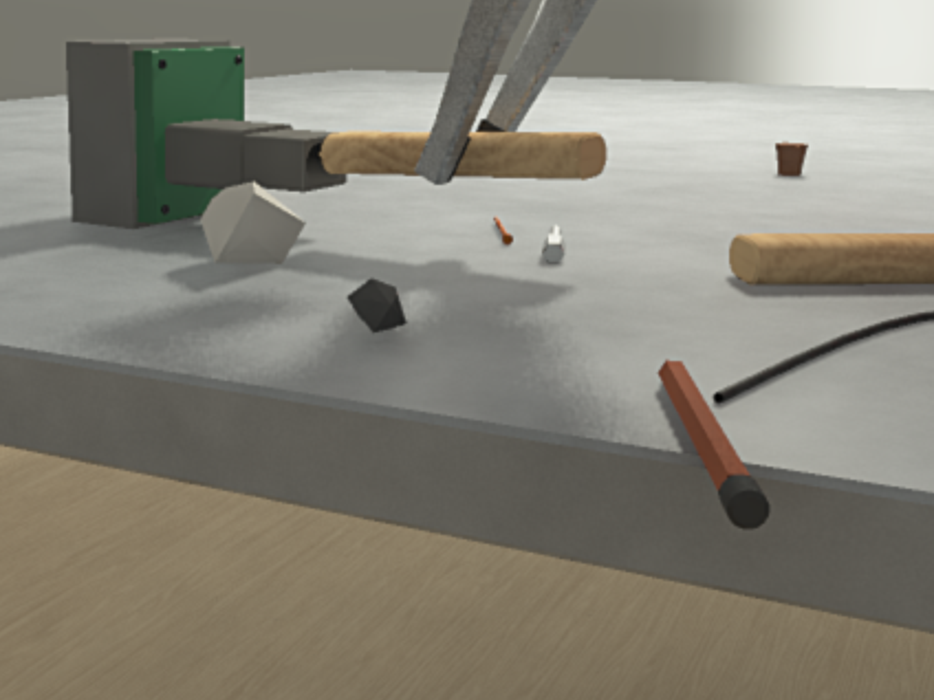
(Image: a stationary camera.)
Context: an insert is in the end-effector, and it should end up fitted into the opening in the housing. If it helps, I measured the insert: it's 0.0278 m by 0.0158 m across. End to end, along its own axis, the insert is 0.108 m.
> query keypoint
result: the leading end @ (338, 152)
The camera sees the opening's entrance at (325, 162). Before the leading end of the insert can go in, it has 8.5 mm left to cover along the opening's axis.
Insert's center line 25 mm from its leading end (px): (392, 153)
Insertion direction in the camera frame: [-0.85, -0.12, 0.52]
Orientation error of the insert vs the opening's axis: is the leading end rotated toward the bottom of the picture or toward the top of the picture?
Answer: Down
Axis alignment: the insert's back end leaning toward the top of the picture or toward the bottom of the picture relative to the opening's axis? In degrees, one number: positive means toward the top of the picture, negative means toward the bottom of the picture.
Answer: 3.1
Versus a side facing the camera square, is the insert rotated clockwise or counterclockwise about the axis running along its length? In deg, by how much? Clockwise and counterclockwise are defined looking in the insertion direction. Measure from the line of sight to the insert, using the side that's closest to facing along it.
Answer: 5.3° counterclockwise
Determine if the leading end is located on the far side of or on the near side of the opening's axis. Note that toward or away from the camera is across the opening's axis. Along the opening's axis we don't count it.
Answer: Near side
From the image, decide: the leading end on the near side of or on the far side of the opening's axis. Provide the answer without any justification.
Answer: Near side
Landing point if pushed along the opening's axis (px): (320, 150)
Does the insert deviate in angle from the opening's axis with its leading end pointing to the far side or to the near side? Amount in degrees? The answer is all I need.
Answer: 0.1° to the far side
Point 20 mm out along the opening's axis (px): (367, 165)
